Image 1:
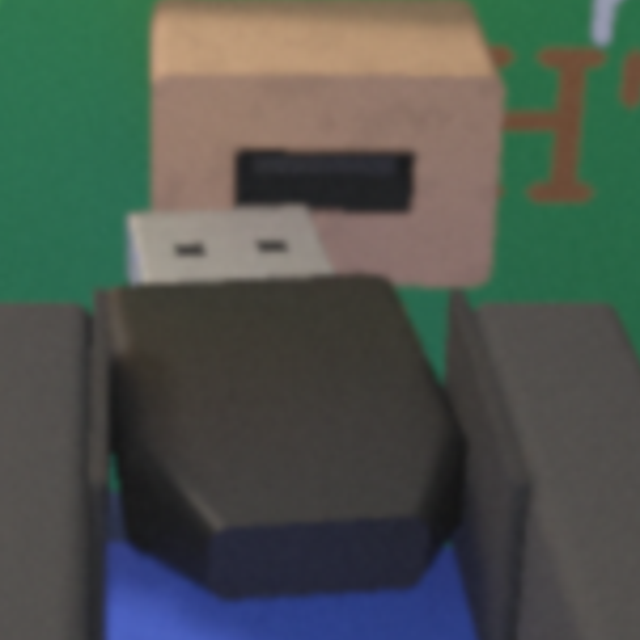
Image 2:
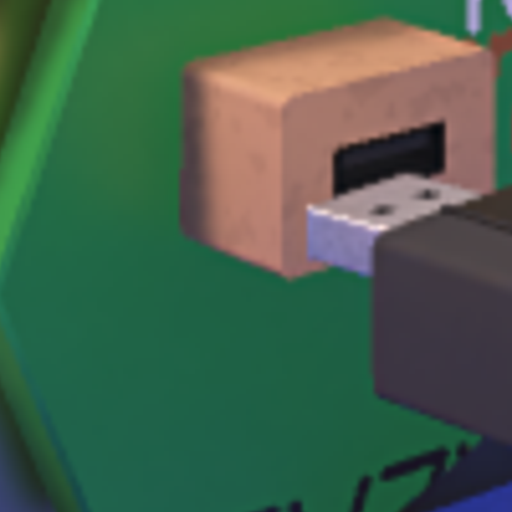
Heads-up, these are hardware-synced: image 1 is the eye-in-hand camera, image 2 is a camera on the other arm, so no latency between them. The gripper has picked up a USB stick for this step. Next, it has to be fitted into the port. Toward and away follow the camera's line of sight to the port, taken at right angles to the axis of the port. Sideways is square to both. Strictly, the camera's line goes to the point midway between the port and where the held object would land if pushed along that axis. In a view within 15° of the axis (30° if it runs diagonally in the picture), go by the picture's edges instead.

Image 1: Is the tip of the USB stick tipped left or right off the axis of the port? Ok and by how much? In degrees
left, 7°
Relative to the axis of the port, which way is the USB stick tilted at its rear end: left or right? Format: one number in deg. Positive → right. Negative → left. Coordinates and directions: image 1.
7
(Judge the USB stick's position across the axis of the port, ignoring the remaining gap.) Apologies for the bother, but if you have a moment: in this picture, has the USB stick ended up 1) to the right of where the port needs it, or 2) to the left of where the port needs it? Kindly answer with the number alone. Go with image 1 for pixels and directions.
2
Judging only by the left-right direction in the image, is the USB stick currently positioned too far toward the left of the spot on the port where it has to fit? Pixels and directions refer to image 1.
Yes
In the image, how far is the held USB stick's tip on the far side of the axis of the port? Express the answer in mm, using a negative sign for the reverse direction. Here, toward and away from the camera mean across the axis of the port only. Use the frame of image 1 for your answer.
1.1
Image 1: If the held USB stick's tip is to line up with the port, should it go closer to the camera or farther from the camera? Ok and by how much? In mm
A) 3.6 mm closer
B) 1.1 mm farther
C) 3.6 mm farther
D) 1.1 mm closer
D
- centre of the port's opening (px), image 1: (324, 181)
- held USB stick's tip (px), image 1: (217, 238)
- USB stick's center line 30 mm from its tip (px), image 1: (299, 498)
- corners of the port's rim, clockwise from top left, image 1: (233, 147), (417, 149), (413, 214), (232, 212)
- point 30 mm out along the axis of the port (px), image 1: (364, 423)
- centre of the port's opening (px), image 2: (390, 161)
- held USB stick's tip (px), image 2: (356, 214)
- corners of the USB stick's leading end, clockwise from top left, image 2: (305, 206), (406, 172), (406, 223), (305, 258)
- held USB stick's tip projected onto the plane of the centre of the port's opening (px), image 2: (322, 202)
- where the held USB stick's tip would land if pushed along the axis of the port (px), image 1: (216, 206)
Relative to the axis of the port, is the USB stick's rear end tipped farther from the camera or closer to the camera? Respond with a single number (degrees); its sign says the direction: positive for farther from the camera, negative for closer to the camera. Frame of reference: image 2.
6
